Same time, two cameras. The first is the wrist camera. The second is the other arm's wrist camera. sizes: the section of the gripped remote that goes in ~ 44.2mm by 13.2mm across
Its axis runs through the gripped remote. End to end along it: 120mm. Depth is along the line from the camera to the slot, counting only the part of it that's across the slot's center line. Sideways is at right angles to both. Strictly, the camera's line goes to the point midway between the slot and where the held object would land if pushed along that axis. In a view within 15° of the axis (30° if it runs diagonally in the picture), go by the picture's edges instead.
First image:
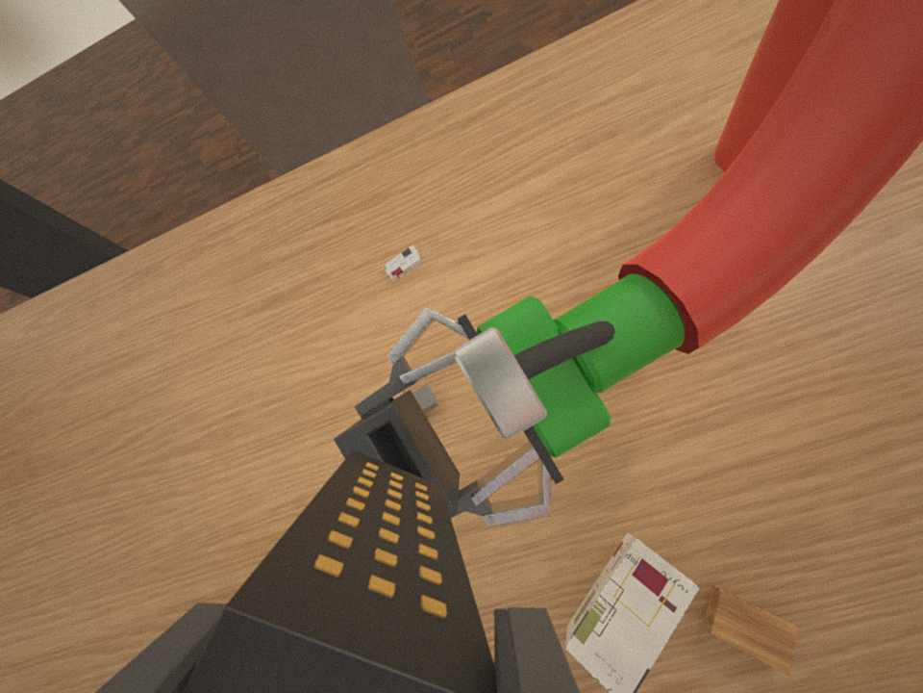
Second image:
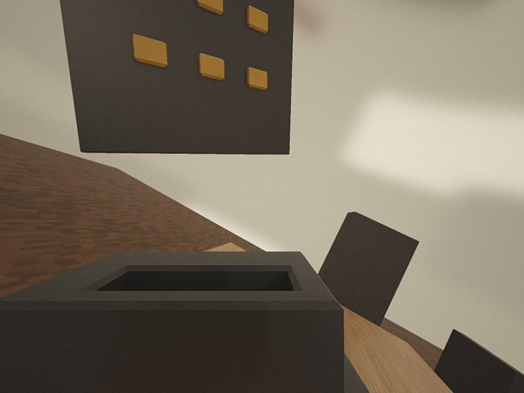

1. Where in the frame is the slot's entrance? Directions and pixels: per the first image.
[399, 465]
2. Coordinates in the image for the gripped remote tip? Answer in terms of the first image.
[391, 481]
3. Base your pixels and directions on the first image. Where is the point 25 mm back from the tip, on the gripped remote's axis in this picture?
[388, 498]
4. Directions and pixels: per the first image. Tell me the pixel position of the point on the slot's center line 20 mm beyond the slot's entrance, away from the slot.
[392, 478]
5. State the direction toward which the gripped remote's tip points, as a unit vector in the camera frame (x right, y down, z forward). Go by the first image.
[-0.12, 0.10, 0.99]
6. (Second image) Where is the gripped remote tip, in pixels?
[202, 154]
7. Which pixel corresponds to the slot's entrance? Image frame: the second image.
[201, 276]
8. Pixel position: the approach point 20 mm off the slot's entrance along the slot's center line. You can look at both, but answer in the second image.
[201, 196]
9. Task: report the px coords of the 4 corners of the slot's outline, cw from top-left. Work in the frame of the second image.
[88, 288], [128, 266], [287, 266], [295, 288]
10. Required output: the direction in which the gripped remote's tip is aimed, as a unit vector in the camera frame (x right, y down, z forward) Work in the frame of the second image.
[-0.01, 0.98, 0.17]
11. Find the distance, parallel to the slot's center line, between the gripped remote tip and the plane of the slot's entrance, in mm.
30.1 mm
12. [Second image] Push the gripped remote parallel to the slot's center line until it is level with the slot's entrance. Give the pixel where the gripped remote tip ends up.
[202, 280]
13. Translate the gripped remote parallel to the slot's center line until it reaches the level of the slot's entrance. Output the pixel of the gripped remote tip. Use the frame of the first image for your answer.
[403, 461]
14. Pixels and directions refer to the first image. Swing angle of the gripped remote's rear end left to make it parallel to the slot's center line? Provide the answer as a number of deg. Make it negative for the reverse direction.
5
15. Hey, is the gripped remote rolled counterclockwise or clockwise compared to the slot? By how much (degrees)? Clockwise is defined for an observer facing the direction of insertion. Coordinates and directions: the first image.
35° counterclockwise
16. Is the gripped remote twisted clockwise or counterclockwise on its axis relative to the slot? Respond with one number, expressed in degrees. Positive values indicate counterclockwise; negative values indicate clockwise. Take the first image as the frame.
35
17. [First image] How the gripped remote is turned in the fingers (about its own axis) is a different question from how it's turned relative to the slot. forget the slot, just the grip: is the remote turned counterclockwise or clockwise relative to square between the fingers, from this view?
clockwise
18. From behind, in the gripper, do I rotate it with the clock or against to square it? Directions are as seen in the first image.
against
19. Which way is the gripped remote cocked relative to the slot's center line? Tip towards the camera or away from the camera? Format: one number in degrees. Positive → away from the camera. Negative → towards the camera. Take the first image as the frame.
9
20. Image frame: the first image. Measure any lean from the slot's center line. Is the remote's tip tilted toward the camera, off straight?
No.
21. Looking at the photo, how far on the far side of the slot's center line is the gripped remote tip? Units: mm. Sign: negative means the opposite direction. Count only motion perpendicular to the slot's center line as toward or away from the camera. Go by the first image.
-2.9
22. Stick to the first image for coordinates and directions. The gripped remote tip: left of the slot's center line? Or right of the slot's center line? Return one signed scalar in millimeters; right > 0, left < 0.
0.5
